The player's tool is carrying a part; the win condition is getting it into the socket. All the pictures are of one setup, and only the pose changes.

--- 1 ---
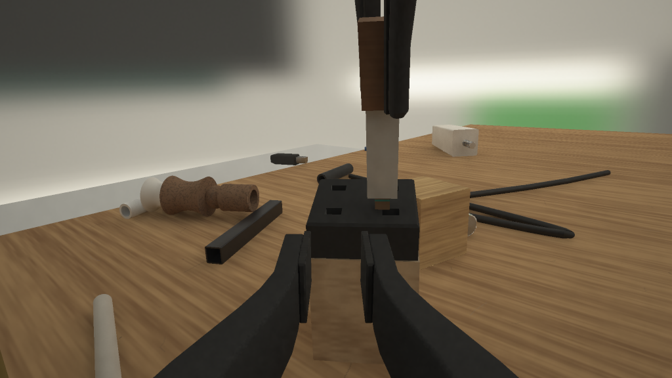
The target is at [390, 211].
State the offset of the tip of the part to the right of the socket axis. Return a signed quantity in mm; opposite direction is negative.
-3
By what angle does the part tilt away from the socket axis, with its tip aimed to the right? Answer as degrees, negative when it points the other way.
0
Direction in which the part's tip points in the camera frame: [0.06, 0.87, 0.49]
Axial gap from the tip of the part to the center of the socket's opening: 0 mm

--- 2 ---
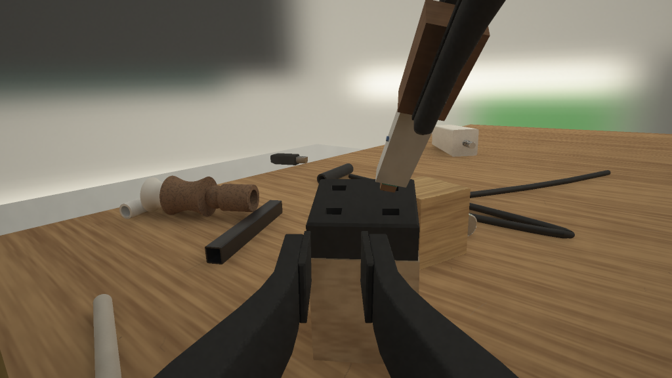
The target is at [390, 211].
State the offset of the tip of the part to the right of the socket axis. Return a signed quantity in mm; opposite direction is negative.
-1
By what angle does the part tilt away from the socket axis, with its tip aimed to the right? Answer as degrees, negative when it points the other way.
-14
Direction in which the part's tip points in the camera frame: [-0.13, 0.58, 0.80]
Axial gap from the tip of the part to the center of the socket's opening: 8 mm

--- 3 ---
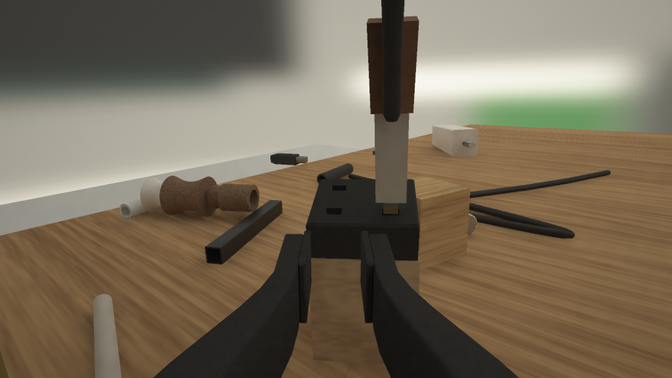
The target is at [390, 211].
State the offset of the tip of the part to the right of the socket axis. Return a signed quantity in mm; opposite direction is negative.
0
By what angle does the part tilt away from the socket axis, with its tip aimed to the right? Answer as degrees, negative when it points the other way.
0
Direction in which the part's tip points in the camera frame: [0.06, 0.87, 0.50]
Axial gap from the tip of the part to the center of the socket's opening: 0 mm

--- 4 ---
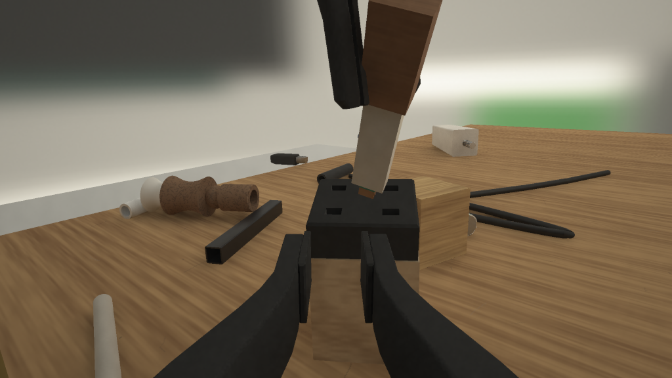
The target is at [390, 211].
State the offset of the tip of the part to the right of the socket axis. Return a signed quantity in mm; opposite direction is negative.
-7
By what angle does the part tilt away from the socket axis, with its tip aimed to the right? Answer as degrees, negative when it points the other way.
-9
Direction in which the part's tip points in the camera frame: [-0.07, 0.66, 0.75]
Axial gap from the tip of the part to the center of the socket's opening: 10 mm

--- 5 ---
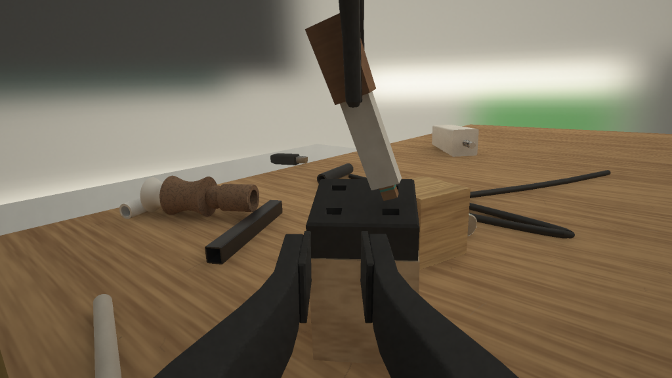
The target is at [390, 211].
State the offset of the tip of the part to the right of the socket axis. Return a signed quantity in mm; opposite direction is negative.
0
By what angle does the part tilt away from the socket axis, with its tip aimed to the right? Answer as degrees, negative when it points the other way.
19
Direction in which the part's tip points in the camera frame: [0.35, 0.90, 0.25]
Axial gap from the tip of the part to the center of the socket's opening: 3 mm

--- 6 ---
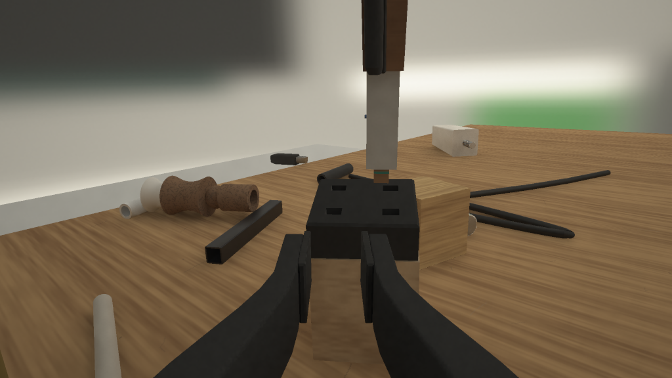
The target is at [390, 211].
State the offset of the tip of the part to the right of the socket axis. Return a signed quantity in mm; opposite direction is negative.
-3
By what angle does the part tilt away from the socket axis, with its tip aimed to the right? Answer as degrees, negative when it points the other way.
-1
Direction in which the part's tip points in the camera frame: [0.02, 0.94, 0.35]
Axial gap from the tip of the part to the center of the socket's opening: 9 mm

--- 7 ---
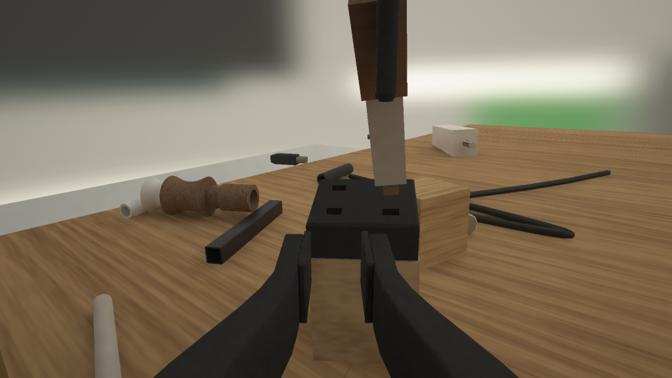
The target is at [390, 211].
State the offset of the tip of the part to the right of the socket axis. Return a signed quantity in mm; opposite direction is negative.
0
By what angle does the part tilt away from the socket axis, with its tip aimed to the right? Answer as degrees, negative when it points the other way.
4
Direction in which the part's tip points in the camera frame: [0.15, 0.76, 0.63]
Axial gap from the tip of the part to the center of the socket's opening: 7 mm
